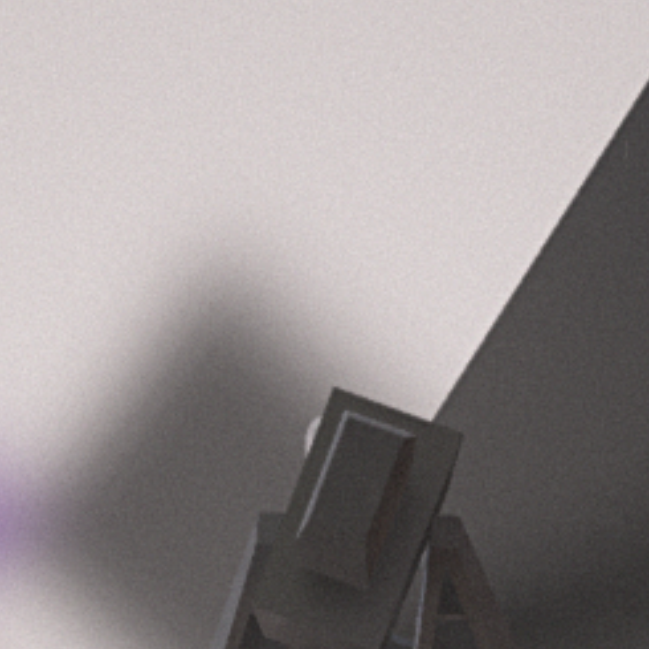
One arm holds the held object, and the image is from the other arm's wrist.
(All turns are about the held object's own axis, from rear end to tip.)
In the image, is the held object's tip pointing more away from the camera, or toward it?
toward

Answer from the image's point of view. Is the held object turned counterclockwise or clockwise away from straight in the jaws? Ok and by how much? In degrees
18 deg clockwise
